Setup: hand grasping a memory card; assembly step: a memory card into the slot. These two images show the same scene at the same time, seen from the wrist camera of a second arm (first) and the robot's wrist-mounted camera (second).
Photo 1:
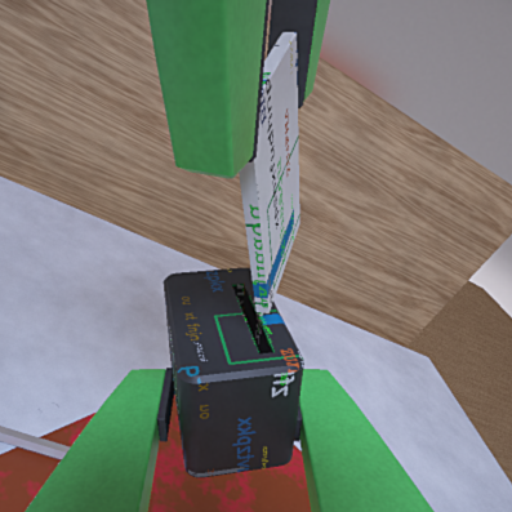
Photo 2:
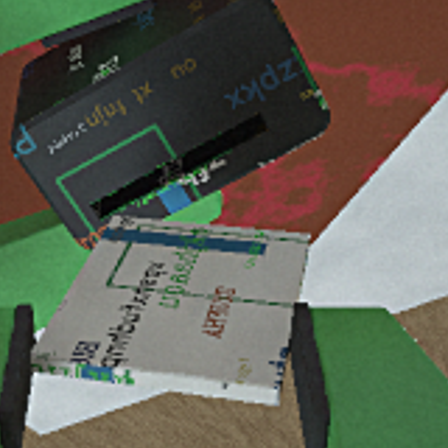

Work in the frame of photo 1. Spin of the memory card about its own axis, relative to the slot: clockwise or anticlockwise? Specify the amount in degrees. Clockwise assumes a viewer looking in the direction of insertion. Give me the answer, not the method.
29° clockwise

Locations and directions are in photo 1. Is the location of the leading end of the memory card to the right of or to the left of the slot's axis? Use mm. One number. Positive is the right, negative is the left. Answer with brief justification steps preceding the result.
Leading end at x=279, y=264, slot at x=250, y=313
Gap along the axis ≈ 9.2 mm
Pushed straight in, it lands at x=276, y=309
Its miss has a component of 25.5 px to the right
Scale that way ≈ 5.32 px/mm
Offset = 25.5 / 5.32 = 4.8 mm
Answer: 4.8

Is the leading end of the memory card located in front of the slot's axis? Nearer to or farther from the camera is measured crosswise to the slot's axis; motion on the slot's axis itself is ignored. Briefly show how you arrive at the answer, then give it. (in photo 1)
Photo 1: leading end at x=279, y=264, slot at x=250, y=313
Photo 2: leading end at x=209, y=231, slot at x=178, y=168
Let g be the gap along the axis, d the offset away from photo 1's camera, and s the offset to the right in photo 1
s ≈ 4.8 mm
In photo 1 it looks 8.9 mm out along the axis: 0.85 g + 0.53 d - 0.02 s = 8.9
In photo 2 it looks 2.4 mm across the axis (right is positive): 1.0 d + 0.07 s = 2.4
Solving: g = 9.3 mm, d = 2.1 mm
Answer: No

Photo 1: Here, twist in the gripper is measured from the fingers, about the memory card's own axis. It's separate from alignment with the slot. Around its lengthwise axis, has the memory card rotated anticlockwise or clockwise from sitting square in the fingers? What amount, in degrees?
0°

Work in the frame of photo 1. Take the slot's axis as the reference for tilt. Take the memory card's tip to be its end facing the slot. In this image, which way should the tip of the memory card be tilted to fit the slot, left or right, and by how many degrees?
Left, 7 degrees

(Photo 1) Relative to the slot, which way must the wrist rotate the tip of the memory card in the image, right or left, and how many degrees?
Left, 7 degrees

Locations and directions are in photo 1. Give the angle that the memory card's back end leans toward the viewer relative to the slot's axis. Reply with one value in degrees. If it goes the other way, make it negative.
15

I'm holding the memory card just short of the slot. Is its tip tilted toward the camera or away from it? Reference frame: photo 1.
Away from the camera.
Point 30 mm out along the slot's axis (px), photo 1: x=257, y=141
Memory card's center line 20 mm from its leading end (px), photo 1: x=273, y=158
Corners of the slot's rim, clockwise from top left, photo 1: x=231, y=283, x=243, y=282, x=274, y=351, x=259, y=353
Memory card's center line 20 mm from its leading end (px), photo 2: x=176, y=315
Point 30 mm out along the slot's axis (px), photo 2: x=201, y=297
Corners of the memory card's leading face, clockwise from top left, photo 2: x=114, y=214, x=310, y=233, x=309, y=249, x=114, y=230
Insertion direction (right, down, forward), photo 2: [-0.02, -0.51, 0.86]
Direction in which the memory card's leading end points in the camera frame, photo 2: [0.26, -0.45, 0.85]
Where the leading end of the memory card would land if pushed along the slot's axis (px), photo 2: x=202, y=196
